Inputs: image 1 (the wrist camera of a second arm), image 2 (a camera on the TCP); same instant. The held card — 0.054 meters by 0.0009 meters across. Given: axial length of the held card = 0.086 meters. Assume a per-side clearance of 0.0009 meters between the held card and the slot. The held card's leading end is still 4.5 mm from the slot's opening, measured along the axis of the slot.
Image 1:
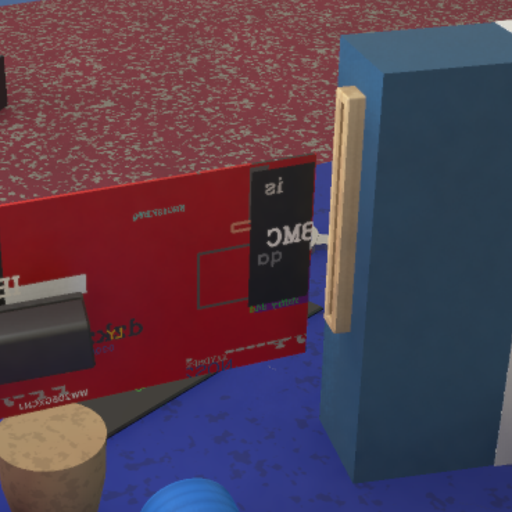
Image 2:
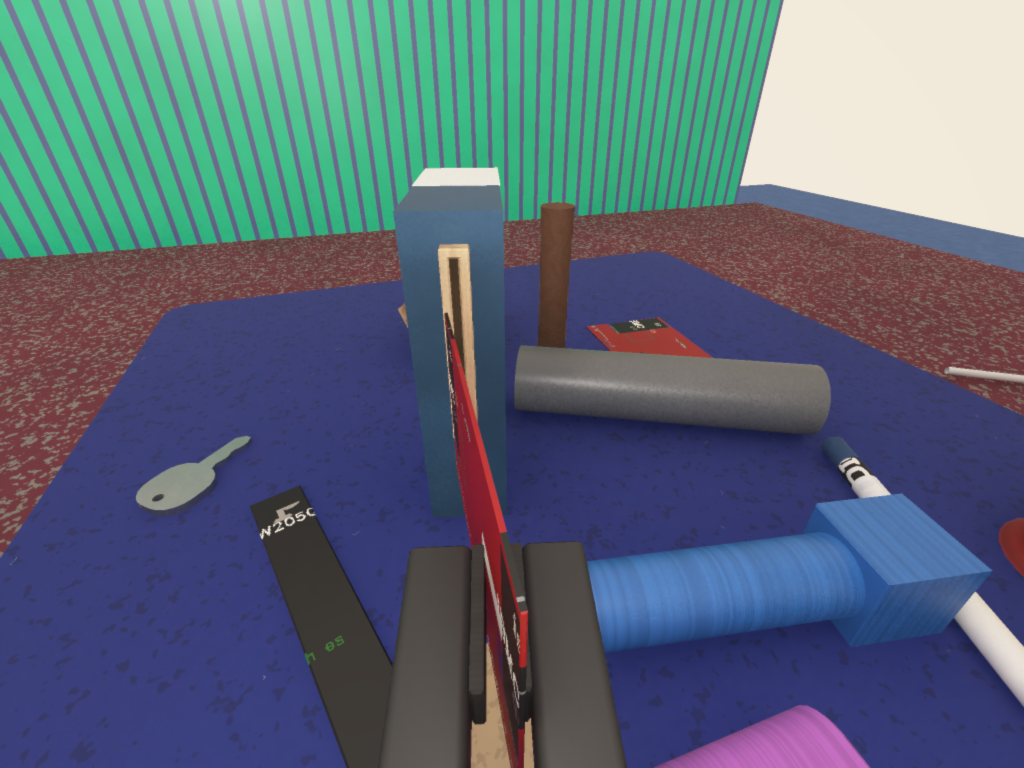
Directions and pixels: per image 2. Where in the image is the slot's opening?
[460, 355]

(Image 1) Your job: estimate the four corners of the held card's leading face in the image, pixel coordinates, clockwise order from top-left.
[315, 157], [316, 159], [306, 347], [304, 345]

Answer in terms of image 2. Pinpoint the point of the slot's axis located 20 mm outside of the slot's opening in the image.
[456, 393]

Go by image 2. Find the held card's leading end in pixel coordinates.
[452, 399]

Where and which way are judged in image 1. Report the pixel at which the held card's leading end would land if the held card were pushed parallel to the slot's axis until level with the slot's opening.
[328, 254]

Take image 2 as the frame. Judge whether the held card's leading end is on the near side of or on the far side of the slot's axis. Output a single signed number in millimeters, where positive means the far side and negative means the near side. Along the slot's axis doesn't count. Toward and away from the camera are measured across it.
12.1

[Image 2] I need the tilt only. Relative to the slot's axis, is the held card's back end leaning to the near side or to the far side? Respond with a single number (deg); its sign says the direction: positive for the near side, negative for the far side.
2

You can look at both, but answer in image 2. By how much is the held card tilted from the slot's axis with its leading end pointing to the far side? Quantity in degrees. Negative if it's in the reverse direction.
2

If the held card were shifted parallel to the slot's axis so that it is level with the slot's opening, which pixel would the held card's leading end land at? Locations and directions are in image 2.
[453, 390]

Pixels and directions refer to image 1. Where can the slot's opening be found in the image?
[334, 215]

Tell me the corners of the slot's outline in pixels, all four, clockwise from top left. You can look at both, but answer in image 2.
[448, 259], [459, 258], [469, 433], [461, 433]

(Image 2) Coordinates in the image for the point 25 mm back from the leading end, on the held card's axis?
[464, 453]

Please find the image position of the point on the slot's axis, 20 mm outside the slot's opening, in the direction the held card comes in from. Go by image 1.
[251, 224]

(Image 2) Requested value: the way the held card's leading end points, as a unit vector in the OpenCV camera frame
[-0.22, -0.51, 0.83]

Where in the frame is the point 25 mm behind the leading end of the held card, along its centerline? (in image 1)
[213, 275]

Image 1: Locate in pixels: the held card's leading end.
[310, 256]

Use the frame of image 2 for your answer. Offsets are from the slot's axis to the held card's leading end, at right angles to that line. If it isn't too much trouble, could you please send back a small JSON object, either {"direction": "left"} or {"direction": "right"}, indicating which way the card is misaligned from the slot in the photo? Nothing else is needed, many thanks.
{"direction": "left"}

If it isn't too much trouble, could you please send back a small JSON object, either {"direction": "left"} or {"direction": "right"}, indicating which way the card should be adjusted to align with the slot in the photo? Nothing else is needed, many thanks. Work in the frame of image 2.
{"direction": "right"}

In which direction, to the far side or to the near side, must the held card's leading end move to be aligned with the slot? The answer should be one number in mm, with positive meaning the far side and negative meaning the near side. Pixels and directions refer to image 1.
-8.0
